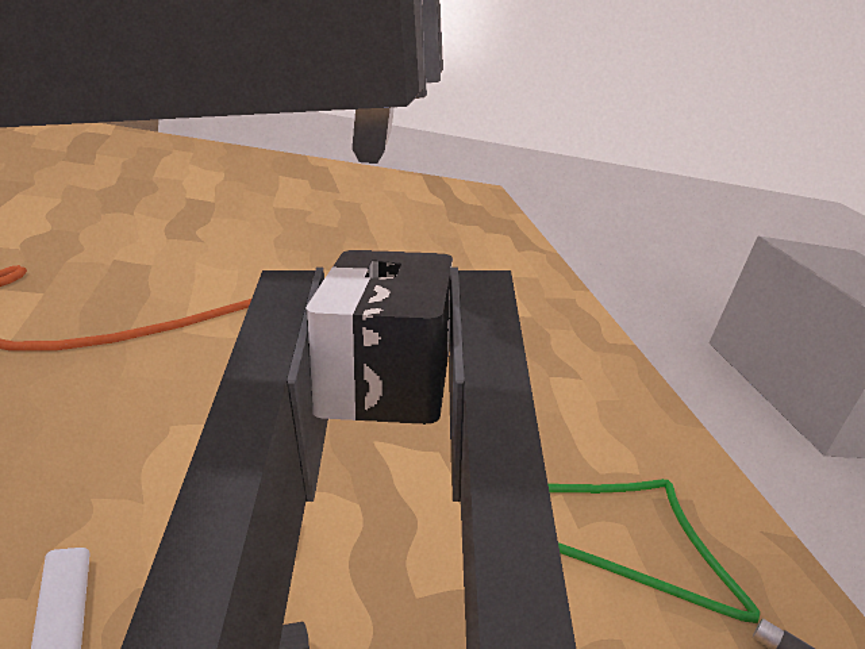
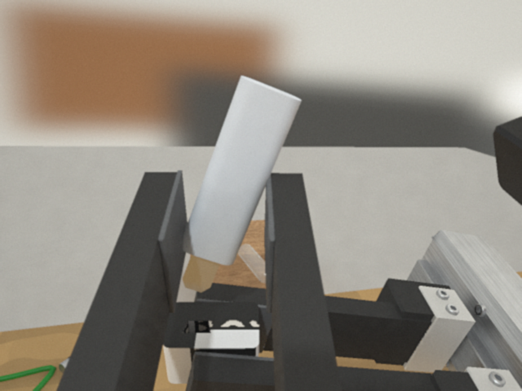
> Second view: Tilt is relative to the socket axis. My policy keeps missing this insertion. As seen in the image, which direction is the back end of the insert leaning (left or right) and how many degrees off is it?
Right, 22.1 degrees
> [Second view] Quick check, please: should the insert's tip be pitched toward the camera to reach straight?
No
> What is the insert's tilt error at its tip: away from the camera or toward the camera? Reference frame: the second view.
The tip is off by 6.6° toward the camera.
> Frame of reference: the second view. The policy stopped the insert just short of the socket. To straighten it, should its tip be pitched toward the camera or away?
Its tip should be pitched away from the camera.
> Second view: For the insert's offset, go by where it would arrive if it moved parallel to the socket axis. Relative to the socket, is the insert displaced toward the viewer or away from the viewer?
Toward the viewer
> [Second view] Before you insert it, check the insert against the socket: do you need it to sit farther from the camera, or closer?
Farther
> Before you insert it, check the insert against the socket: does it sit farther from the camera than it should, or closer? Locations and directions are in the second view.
Closer
